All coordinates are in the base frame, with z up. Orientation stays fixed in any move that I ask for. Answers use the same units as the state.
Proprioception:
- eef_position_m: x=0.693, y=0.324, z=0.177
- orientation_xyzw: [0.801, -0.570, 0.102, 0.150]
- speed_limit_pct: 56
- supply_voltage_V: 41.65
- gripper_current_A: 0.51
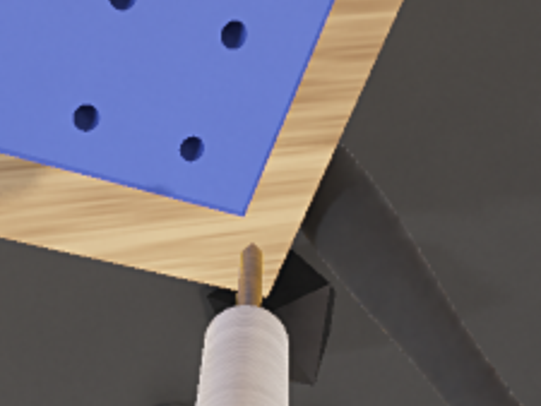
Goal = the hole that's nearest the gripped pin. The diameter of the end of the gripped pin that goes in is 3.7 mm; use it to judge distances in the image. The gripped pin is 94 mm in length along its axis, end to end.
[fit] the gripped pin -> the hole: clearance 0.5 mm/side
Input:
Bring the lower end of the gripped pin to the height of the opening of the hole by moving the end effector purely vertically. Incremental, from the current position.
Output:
x=0.000, y=0.000, z=-0.033

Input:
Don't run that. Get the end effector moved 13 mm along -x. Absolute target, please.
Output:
x=0.680, y=0.324, z=0.177

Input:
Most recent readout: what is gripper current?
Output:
0.51 A
